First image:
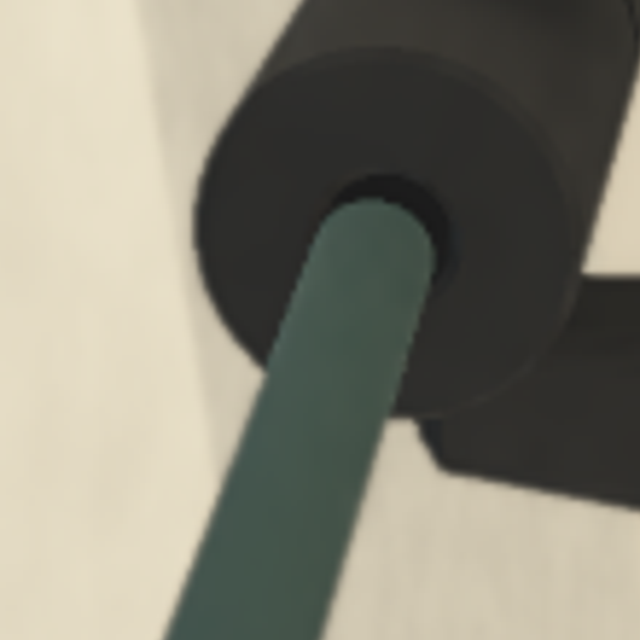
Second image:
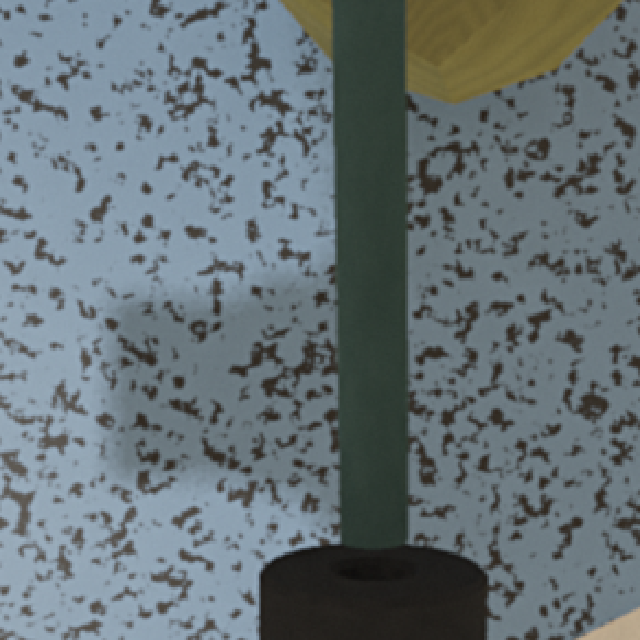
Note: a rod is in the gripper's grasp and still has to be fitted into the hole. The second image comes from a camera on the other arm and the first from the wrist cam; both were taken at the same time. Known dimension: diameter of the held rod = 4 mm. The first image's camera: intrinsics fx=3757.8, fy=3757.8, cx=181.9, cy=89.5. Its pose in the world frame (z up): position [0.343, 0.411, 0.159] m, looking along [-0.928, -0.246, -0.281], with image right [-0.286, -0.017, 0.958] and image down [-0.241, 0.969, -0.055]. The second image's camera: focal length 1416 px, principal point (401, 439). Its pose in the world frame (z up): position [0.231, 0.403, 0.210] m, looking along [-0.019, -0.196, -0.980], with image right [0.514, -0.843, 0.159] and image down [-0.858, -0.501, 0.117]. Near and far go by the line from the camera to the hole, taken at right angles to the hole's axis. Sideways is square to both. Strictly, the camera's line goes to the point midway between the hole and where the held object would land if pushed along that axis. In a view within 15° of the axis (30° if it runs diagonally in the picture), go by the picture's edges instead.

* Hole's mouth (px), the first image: (384, 240)
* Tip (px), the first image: (373, 257)
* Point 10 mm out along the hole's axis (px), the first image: (338, 345)
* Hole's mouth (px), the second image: (374, 568)
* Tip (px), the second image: (374, 539)
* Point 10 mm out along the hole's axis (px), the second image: (376, 398)
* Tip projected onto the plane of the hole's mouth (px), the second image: (373, 568)
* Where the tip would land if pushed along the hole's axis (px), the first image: (380, 240)

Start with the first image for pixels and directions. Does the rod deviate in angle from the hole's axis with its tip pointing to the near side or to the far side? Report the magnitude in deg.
1 deg to the near side

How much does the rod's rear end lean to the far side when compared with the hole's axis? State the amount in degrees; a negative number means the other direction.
1

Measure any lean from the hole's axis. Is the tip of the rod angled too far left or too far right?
Too far left

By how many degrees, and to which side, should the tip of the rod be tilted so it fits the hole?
2° to the right
